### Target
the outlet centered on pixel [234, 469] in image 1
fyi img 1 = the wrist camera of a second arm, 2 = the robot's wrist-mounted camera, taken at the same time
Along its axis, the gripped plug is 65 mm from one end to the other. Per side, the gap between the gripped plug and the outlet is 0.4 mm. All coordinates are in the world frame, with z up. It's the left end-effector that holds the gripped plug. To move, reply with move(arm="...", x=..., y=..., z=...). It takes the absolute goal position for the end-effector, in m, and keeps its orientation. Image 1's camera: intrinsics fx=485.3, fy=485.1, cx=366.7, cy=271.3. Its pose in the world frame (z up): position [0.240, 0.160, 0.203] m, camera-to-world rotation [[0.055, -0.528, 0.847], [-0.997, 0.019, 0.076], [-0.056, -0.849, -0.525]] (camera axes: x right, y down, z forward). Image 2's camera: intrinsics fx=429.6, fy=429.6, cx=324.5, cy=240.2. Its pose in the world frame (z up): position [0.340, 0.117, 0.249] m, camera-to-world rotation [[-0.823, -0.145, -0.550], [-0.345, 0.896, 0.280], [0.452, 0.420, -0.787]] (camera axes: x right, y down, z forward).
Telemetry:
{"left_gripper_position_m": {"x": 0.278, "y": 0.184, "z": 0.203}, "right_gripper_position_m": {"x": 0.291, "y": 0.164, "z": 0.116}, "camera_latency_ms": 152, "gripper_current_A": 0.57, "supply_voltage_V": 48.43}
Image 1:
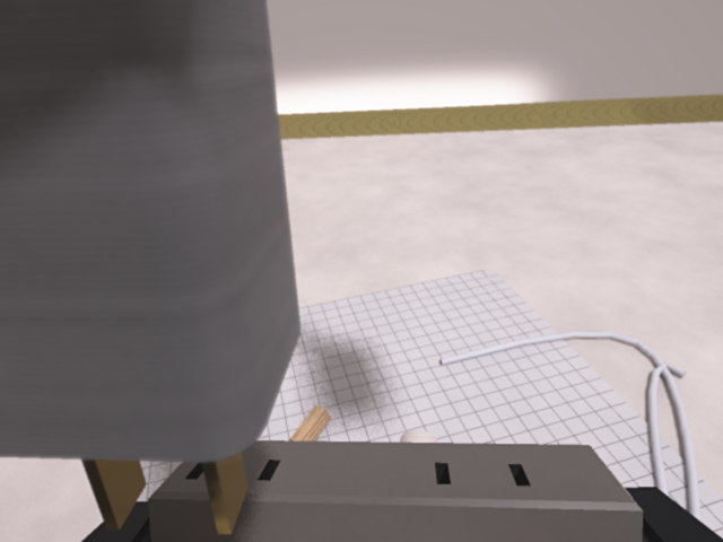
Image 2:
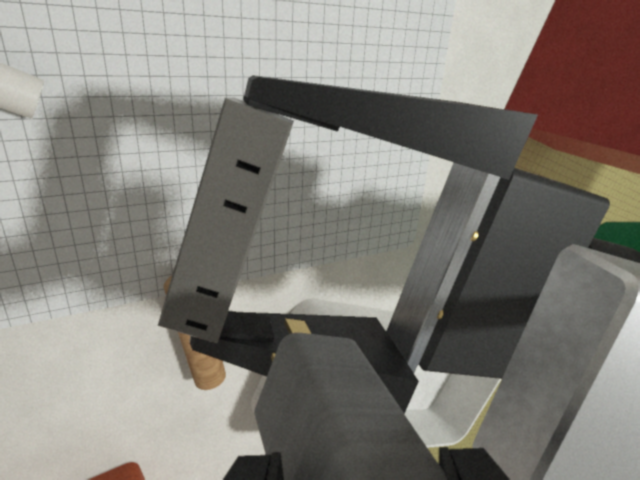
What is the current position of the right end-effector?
{"x": 0.291, "y": 0.164, "z": 0.116}
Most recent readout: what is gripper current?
0.57 A
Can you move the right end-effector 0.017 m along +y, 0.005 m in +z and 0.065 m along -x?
move(arm="right", x=0.226, y=0.181, z=0.121)
